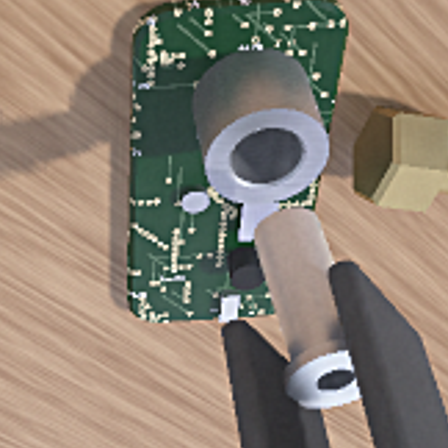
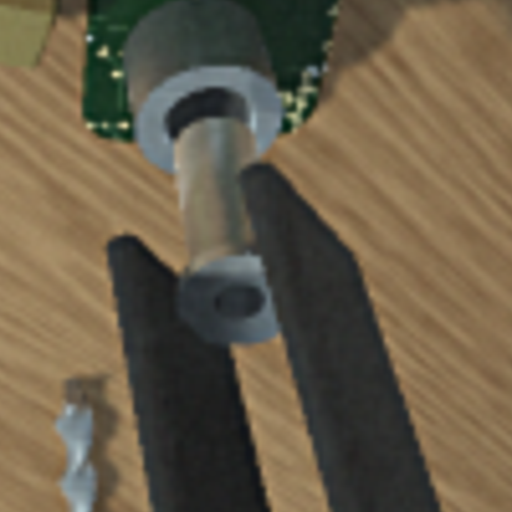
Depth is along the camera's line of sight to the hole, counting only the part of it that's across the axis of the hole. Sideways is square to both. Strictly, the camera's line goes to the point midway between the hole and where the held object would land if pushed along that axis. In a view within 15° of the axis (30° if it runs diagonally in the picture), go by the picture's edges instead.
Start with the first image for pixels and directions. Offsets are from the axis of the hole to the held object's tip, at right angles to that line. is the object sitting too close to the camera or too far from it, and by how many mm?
too far from the camera, 5.1 mm
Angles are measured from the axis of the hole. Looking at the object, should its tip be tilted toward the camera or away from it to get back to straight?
away
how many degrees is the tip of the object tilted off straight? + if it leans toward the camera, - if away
+5°
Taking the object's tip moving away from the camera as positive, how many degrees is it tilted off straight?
-5°
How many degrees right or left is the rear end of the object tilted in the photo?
2° right.
